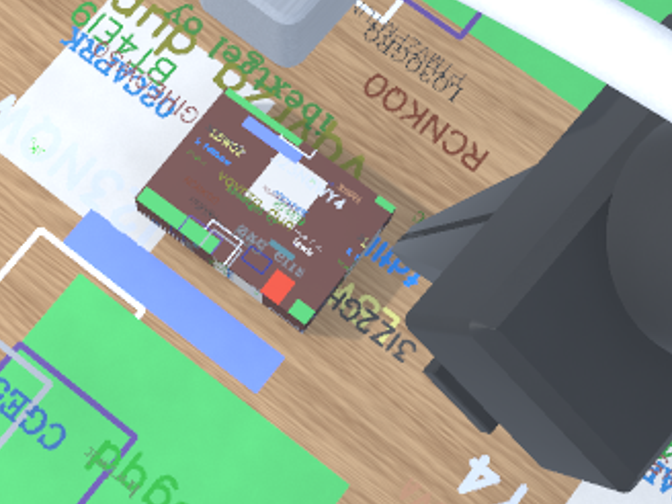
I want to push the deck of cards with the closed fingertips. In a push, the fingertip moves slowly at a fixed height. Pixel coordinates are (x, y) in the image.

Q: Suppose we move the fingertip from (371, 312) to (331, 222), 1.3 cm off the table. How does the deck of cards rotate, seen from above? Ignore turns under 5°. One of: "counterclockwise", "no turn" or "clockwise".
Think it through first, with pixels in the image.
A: In the image, it goes mostly up.
The center of mass is at (264, 209).
The push's line passes right of the center of mass.
Pushing up, right of the center of mass, turns it counterclockwise.
Answer: counterclockwise
